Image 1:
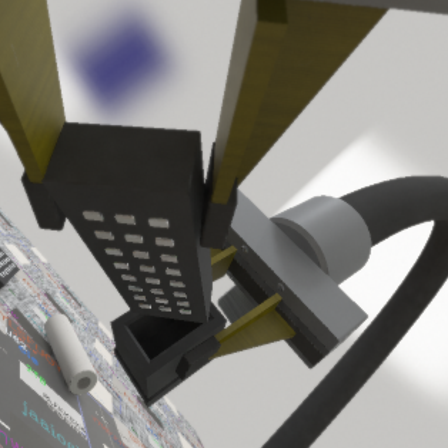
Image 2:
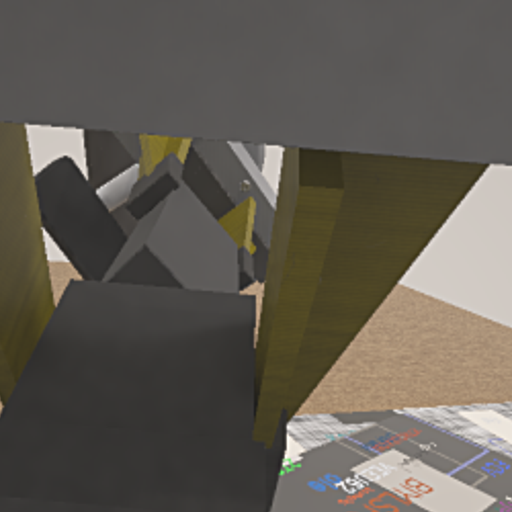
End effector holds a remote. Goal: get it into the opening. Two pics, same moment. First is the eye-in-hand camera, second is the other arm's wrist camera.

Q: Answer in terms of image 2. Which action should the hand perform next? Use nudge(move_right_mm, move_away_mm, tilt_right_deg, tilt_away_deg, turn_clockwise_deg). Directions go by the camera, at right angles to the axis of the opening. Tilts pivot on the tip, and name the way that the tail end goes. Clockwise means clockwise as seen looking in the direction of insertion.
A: nudge(2.2, -0.4, 0, -11, -46)
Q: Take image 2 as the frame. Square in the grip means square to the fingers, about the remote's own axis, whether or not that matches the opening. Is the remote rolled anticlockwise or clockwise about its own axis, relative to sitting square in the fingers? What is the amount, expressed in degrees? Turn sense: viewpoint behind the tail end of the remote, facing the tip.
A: 4 degrees clockwise
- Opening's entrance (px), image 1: [169, 321]
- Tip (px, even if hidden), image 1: [173, 299]
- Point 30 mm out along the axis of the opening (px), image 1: [170, 297]
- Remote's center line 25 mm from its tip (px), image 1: [166, 281]
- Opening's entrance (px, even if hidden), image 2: [161, 396]
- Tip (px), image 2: [168, 320]
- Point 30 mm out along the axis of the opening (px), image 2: [176, 326]
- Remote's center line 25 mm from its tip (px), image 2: [176, 292]
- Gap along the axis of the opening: 32.4 mm
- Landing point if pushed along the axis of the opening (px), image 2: [151, 395]
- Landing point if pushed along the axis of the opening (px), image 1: [171, 324]
